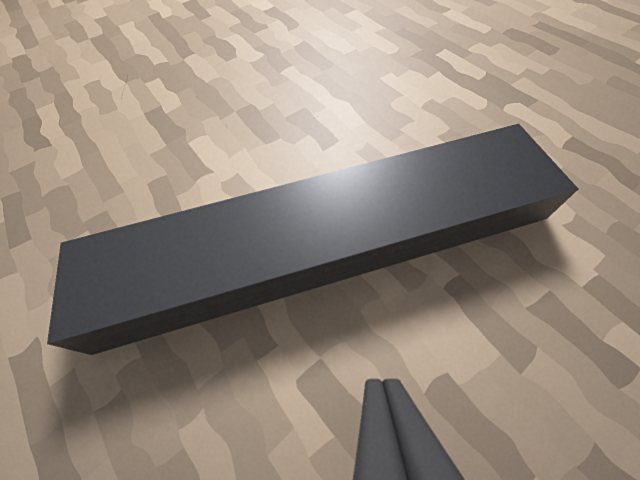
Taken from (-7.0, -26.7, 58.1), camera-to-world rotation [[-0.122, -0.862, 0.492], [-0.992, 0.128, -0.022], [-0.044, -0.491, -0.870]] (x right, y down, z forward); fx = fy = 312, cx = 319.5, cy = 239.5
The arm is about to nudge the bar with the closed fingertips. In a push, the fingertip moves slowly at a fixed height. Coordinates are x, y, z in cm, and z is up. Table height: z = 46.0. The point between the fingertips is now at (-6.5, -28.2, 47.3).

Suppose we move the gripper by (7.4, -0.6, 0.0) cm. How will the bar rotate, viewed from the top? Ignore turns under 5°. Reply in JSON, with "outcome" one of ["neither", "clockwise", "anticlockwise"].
{"outcome": "anticlockwise"}

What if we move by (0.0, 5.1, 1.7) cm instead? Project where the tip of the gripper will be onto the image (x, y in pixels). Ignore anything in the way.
(197, 412)

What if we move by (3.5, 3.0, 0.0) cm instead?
(280, 296)
